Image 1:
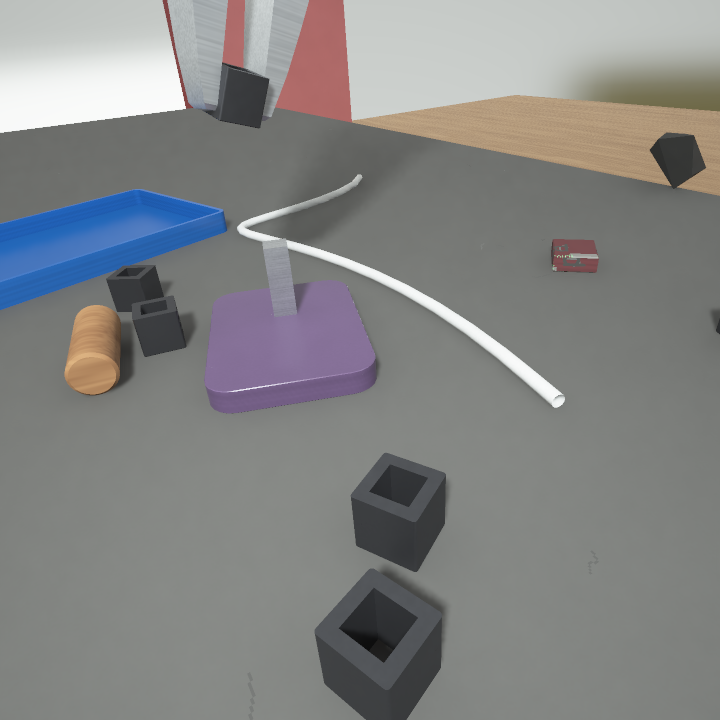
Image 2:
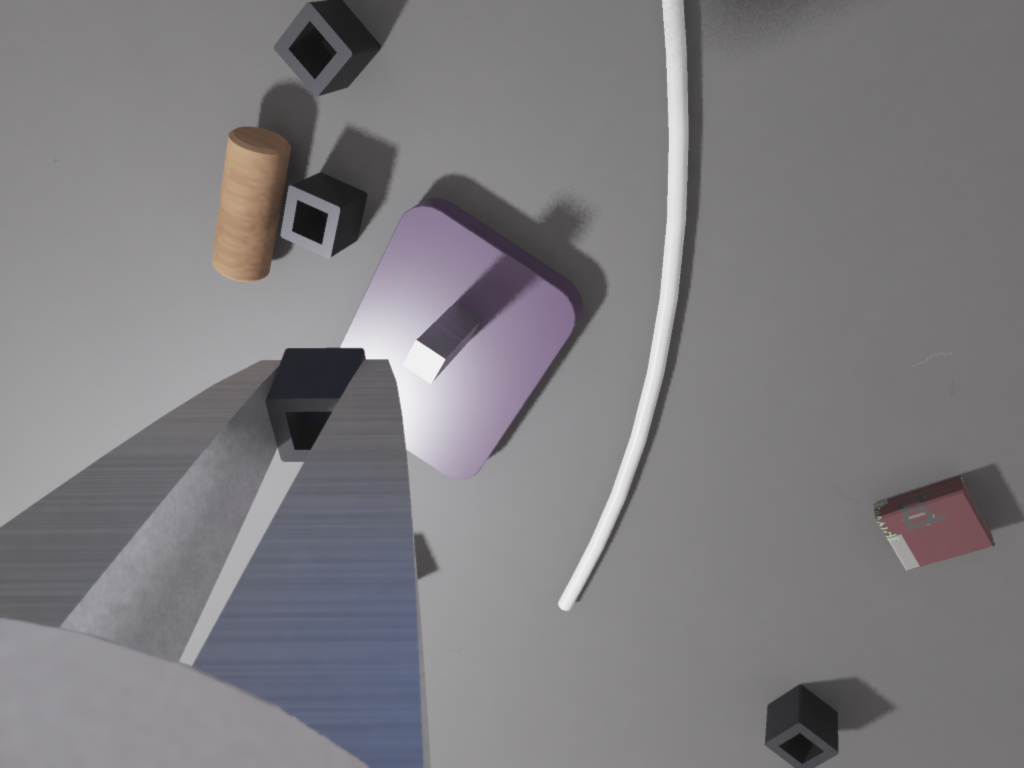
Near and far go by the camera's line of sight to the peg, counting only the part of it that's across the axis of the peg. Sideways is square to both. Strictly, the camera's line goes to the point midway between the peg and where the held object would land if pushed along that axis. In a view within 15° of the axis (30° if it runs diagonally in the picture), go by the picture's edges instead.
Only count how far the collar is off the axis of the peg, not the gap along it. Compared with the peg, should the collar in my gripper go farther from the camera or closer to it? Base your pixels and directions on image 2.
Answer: It should go farther from the camera.

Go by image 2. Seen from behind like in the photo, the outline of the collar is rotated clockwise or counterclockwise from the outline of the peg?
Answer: counterclockwise

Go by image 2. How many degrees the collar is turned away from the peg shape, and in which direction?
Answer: 28.2° counterclockwise

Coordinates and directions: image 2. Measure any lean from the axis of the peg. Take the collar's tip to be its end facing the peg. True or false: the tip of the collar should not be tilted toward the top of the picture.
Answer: True

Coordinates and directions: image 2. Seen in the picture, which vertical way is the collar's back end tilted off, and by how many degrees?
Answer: Down, 20.1°

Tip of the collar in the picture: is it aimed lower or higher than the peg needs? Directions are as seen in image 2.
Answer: higher

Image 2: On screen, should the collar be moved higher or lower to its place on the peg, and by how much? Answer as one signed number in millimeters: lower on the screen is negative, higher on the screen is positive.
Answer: -12.9 mm

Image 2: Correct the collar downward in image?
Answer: Yes

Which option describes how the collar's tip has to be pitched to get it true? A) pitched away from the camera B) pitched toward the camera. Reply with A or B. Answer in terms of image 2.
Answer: B
